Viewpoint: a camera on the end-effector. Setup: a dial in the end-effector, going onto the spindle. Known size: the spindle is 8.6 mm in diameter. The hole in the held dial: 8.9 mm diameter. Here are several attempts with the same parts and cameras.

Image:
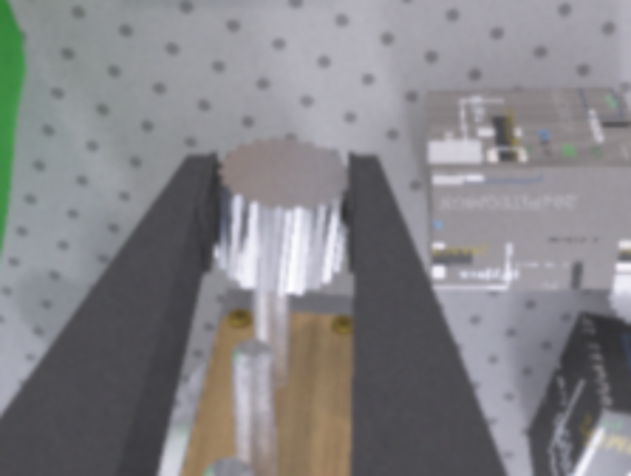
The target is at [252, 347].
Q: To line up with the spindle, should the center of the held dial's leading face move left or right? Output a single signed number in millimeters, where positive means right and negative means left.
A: -5
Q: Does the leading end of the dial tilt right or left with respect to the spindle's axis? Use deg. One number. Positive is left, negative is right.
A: 5
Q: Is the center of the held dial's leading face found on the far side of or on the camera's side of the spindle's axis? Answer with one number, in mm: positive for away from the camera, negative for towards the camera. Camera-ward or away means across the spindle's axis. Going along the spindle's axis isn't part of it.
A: 1
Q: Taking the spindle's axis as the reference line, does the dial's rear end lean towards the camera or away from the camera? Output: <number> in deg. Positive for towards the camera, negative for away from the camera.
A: 1
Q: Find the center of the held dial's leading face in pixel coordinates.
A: [278, 253]
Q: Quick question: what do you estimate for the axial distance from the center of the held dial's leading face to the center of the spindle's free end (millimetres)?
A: 22

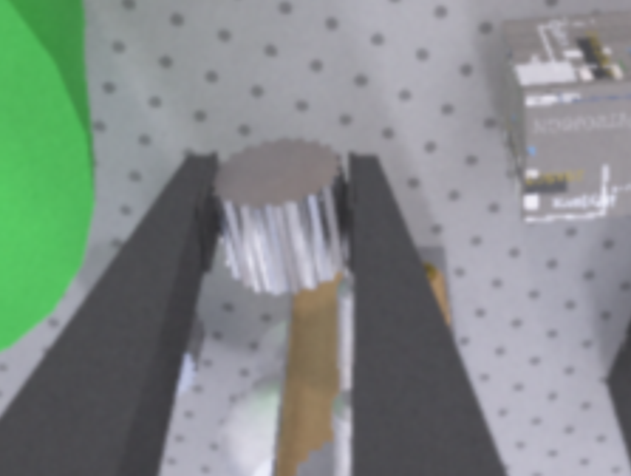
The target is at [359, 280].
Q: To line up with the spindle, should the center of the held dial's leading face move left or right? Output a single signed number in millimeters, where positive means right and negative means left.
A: 12
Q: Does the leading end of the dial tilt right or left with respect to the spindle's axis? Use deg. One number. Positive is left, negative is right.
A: -7
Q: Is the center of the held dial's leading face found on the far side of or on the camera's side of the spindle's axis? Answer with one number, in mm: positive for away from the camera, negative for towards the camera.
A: 1
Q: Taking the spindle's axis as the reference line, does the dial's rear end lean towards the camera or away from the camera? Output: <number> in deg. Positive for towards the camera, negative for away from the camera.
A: -1
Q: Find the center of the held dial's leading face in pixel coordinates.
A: [292, 254]
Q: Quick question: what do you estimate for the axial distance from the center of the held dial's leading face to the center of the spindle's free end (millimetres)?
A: 6

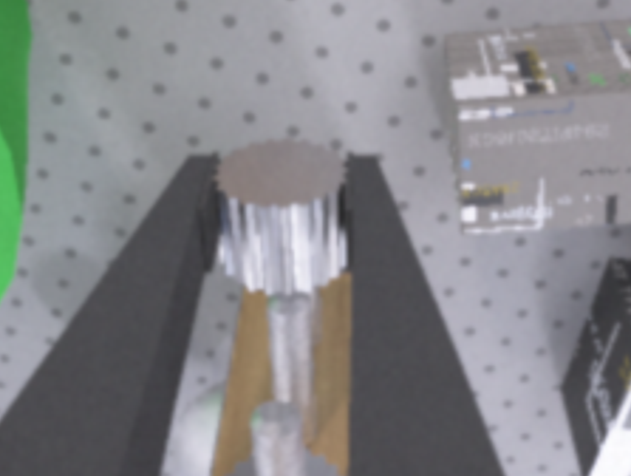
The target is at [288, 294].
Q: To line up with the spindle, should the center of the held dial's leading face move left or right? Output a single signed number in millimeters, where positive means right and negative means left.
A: 0
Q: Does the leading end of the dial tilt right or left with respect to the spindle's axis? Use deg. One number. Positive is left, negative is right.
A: 0
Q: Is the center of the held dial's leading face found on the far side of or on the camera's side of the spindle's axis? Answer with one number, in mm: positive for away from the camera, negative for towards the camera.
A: 0
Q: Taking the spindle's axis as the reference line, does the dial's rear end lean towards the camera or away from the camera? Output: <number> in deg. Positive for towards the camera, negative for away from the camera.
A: 0
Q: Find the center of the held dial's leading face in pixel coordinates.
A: [286, 254]
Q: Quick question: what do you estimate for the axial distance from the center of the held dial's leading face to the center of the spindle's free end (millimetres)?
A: 10

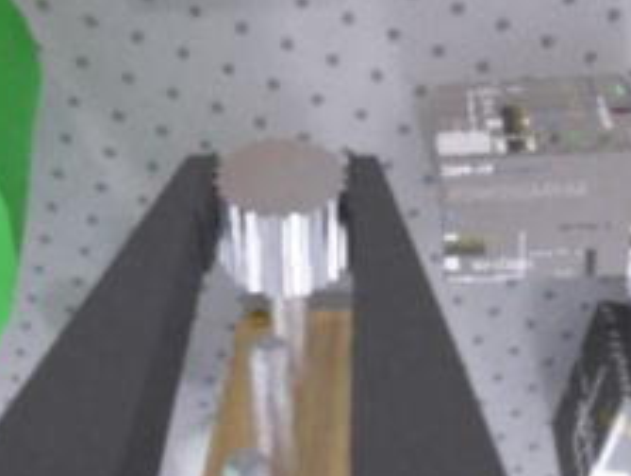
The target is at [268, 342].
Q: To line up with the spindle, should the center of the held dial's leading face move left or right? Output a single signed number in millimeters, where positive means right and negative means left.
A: -4
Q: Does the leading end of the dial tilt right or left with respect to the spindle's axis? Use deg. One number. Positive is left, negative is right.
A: 1
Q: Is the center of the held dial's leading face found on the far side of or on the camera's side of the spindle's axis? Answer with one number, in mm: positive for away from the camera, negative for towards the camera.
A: -1
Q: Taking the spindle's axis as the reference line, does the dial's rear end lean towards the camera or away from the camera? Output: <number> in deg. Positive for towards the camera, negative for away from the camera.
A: 6
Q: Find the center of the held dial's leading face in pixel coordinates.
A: [284, 252]
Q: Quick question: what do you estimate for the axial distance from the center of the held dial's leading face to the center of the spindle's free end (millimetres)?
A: 23

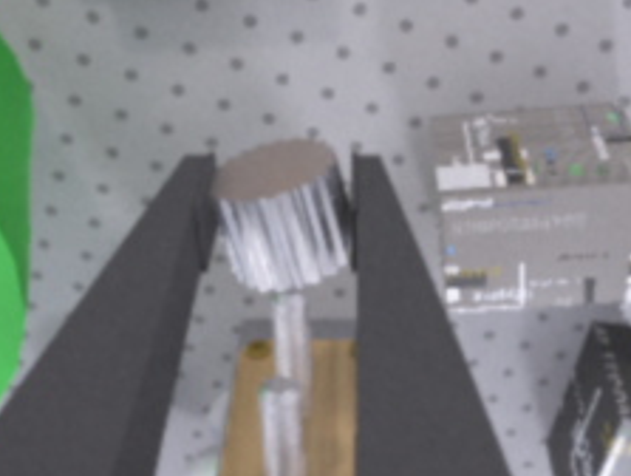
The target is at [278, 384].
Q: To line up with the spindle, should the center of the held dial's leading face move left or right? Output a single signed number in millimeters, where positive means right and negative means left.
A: -5
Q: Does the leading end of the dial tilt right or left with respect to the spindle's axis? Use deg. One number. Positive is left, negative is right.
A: -12
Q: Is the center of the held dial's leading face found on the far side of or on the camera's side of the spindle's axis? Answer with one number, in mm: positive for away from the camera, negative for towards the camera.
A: 2
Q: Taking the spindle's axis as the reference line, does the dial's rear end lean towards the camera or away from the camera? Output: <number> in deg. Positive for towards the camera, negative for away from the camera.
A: -6
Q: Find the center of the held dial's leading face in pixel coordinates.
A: [296, 254]
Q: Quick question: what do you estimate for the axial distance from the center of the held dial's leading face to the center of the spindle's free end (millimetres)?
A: 31

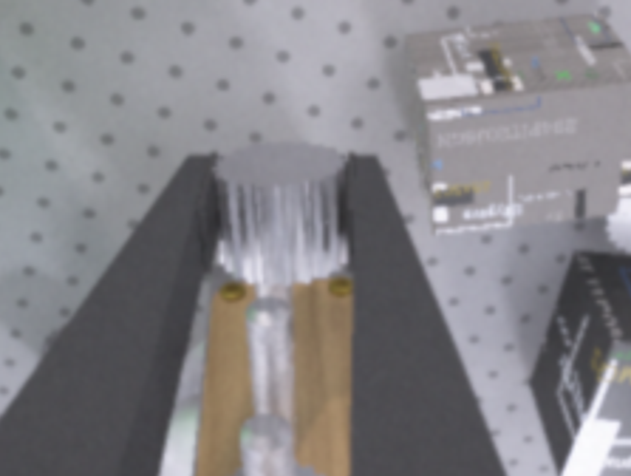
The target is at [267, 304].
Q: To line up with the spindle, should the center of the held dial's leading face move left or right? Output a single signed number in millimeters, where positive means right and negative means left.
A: -4
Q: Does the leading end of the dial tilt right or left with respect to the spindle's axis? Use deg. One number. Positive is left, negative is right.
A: 0
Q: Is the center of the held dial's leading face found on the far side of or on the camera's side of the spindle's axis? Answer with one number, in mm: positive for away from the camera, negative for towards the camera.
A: 1
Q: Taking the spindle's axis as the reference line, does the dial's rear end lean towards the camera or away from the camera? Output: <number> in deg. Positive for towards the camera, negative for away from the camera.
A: -11
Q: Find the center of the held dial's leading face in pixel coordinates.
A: [286, 255]
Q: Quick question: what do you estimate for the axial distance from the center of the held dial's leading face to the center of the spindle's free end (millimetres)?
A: 11

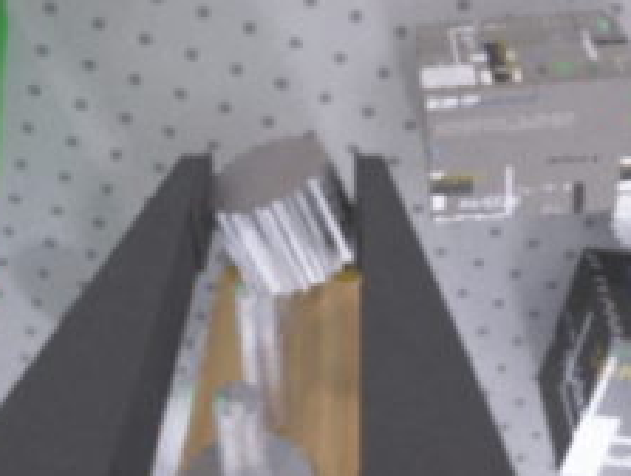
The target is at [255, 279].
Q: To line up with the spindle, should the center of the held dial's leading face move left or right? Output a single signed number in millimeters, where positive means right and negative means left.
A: -9
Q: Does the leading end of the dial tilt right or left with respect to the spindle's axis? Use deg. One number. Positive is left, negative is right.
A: -20
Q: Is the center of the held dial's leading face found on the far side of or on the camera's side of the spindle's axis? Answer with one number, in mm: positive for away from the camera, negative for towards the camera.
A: -5
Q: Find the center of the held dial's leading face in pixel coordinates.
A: [302, 251]
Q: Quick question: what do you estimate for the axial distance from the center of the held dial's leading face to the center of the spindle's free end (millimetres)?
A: 9

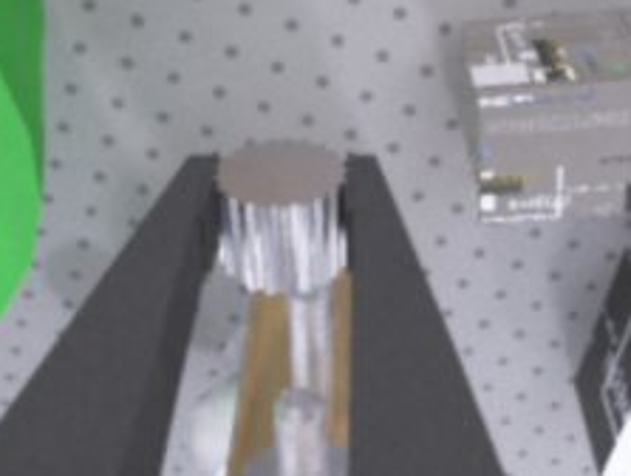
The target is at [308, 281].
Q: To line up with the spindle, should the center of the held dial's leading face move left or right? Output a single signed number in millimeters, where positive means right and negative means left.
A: 4
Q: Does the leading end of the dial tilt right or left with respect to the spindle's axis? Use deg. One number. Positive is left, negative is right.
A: 0
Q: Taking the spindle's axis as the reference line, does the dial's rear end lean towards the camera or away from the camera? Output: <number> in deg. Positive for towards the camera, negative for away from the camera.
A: 0
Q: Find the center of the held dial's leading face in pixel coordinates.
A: [286, 254]
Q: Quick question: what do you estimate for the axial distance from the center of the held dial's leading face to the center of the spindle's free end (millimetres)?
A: 7
